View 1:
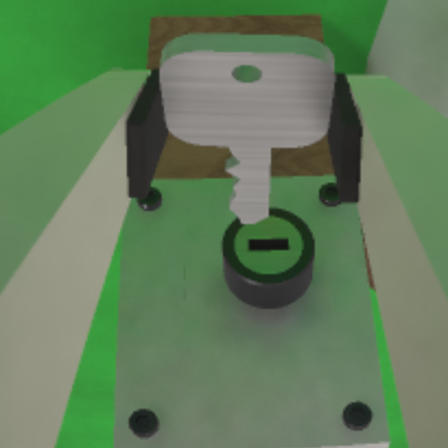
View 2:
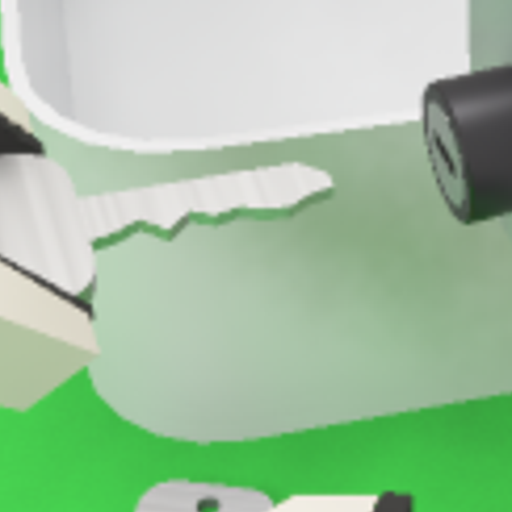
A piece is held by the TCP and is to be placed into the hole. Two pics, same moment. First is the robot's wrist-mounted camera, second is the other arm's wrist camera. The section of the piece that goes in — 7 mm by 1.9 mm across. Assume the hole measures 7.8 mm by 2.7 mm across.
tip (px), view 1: (248, 218)
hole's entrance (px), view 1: (268, 244)
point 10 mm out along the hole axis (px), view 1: (268, 218)
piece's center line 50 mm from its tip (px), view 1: (247, 44)
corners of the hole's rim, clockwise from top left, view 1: (247, 239), (288, 238), (289, 250), (248, 251)
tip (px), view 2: (330, 185)
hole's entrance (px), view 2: (445, 154)
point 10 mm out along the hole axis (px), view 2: (364, 173)
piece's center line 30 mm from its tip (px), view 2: (56, 232)
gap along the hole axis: 15 mm
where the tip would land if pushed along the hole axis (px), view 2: (455, 154)
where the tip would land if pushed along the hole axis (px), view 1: (249, 259)
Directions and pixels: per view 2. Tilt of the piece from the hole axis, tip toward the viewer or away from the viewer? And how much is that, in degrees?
away, 3.5°
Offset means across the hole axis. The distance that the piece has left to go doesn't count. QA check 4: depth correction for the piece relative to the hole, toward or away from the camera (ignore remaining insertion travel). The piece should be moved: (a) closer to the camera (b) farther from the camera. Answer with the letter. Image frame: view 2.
b
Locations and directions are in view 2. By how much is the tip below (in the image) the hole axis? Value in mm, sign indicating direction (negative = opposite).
0
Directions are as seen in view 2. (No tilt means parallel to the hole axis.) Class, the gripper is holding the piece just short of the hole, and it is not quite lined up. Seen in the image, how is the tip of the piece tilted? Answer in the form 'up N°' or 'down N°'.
down 3.9°
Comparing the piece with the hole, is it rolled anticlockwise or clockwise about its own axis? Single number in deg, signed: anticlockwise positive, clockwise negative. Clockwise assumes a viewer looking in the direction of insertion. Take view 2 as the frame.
-3.1
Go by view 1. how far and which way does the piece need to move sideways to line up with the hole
4 mm right
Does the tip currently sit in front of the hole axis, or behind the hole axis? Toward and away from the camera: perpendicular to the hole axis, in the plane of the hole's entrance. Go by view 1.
in front
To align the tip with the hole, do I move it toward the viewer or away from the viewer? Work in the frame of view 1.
away
